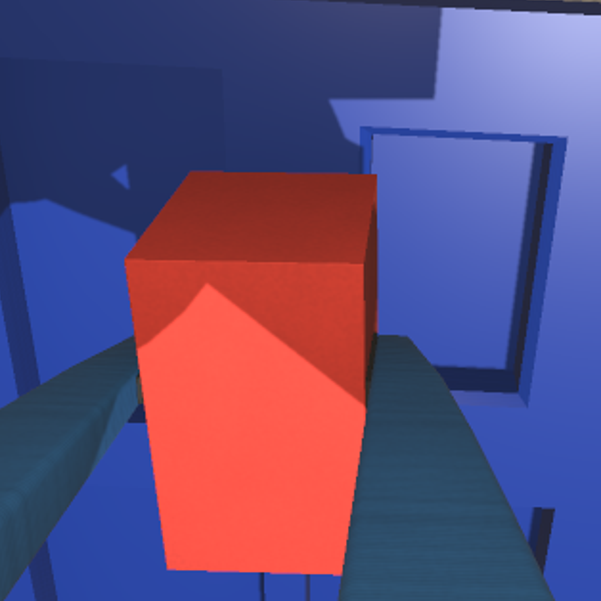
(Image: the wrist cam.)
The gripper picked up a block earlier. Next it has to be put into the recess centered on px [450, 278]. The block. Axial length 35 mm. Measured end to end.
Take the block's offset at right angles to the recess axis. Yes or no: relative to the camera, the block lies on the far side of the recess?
Yes

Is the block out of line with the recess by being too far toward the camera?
No

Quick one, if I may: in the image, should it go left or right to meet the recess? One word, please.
right

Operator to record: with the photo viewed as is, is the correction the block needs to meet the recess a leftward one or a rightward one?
Rightward

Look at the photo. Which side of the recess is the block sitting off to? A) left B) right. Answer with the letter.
A

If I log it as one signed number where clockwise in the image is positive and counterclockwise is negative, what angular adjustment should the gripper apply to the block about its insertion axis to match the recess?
3°

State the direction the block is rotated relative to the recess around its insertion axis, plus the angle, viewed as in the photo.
counterclockwise, 3°

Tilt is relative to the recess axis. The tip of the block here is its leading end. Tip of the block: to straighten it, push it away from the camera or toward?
Toward
